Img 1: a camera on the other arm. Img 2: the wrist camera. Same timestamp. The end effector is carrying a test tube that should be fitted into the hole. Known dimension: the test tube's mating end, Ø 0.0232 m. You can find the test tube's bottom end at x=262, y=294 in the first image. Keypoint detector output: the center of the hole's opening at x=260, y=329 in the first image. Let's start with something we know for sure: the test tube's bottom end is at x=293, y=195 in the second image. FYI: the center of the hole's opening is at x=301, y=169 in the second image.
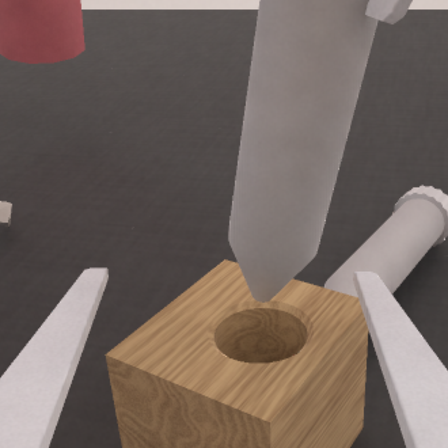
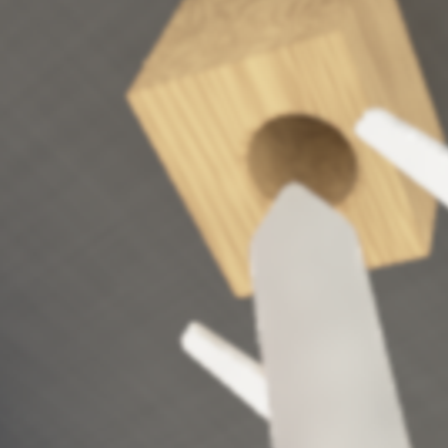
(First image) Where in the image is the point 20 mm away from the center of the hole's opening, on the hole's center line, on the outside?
x=258, y=268
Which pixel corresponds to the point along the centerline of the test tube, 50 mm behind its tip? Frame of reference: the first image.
x=292, y=143
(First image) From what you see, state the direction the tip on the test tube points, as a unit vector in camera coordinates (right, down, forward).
[-0.12, 0.73, 0.67]
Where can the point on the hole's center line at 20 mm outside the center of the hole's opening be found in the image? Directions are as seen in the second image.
x=284, y=218
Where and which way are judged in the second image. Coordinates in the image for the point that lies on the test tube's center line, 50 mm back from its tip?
x=321, y=344
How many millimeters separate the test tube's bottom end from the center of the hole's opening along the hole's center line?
11.7 mm
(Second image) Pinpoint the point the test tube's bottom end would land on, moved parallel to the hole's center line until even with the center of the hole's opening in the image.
x=303, y=166
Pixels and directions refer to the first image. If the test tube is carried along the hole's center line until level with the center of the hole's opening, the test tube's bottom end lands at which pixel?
x=263, y=329
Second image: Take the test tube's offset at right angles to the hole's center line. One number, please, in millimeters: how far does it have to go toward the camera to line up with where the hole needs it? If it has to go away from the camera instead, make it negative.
-0.8 mm
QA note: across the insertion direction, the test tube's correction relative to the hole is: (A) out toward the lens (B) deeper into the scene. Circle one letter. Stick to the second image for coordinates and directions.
B
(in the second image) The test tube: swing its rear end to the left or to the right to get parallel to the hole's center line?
left
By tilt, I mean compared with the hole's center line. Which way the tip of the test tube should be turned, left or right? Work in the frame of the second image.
It should be turned to the right.
